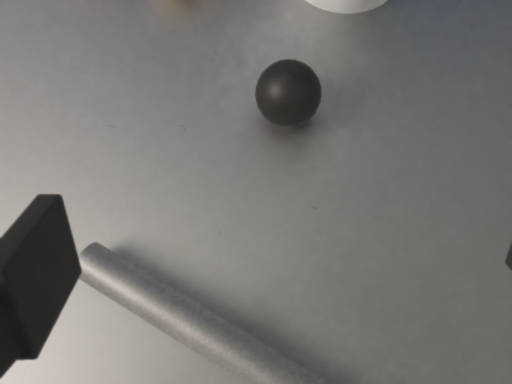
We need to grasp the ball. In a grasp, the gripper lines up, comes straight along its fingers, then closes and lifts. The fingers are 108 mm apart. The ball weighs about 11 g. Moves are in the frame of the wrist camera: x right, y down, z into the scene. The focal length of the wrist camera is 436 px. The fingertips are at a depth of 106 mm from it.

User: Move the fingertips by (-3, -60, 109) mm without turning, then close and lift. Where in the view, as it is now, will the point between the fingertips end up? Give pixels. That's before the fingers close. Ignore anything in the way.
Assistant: (270, 89)

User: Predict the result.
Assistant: It's held firmly, and lifts cleanly.

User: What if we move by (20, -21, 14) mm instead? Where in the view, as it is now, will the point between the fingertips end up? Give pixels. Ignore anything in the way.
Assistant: (361, 150)

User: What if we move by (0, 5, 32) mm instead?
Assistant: (286, 237)

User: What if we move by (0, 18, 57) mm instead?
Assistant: (281, 264)

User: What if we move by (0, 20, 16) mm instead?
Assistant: (290, 295)
